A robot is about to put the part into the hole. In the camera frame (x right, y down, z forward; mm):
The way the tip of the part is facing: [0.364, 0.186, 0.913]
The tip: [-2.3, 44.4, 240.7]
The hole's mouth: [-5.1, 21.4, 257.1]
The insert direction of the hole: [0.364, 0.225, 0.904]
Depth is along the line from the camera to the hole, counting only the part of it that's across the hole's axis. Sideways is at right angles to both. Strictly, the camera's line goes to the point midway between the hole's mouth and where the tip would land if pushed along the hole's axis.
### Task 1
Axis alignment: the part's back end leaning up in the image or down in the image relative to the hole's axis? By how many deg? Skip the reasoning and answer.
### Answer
2° down

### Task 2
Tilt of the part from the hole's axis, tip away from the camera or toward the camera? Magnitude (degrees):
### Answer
1° away

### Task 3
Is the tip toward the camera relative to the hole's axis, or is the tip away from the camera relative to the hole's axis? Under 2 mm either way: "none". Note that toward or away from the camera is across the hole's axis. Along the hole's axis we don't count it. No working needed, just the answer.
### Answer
Toward

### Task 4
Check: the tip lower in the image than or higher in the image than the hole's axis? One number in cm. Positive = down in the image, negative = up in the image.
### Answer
2.3
